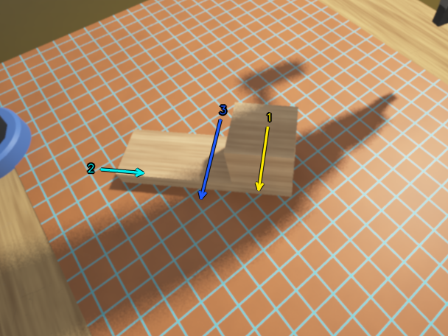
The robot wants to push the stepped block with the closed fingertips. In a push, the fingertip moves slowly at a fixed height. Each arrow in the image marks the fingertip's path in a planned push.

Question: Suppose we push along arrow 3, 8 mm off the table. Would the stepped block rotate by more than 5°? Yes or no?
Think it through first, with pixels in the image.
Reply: The push goes from (220, 120) to (201, 198).
In the image, it goes mostly down.
The center of mass is at (236, 154). Projected to the push's height, it's at (238, 164).
The push's line passes left of the center of mass.
Pushing down, left of the center of mass, turns it counterclockwise.
Answer: Yes
